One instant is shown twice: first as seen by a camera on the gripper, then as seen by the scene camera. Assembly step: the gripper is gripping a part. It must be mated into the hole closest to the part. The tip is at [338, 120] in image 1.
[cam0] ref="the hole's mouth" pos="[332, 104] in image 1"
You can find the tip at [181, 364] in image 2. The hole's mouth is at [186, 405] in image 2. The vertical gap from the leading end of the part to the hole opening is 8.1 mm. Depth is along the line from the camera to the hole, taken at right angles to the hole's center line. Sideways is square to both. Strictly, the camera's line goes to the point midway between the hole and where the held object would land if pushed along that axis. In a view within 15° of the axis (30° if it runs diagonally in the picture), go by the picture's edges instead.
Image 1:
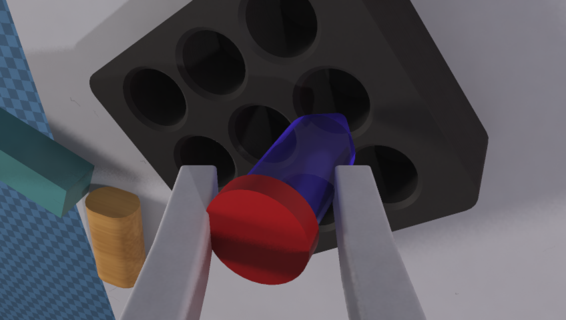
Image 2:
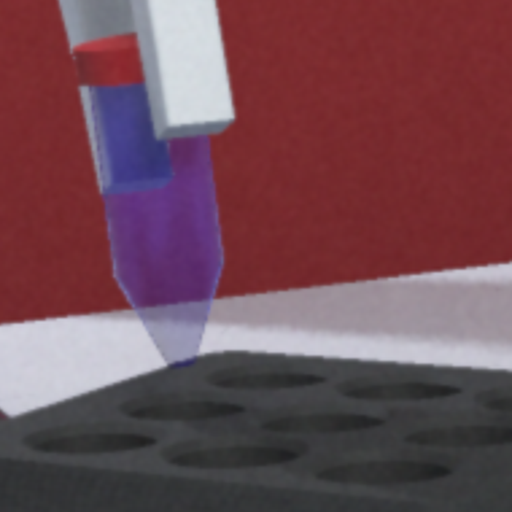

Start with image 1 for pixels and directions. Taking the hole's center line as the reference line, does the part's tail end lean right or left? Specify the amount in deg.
left, 3 degrees

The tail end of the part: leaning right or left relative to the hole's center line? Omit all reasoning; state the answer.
left

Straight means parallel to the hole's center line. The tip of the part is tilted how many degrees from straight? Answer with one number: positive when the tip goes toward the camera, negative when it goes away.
-4°

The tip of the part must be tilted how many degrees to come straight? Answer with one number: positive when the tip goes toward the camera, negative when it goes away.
+4°
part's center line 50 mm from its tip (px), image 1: [284, 197]
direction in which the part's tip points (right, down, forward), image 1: [0.37, -0.47, 0.80]
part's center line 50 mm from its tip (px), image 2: [151, 133]
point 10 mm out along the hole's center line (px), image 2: [184, 359]
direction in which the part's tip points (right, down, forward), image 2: [0.14, 0.95, 0.29]
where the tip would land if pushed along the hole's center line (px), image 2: [183, 401]
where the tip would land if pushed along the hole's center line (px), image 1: [345, 109]

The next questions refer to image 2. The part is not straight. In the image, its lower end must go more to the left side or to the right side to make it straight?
left

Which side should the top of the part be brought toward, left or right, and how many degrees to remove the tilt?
Right, 5°

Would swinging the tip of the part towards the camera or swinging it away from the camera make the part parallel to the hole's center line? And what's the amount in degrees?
towards, 2 degrees

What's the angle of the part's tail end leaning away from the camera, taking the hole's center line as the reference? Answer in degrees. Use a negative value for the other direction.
-2
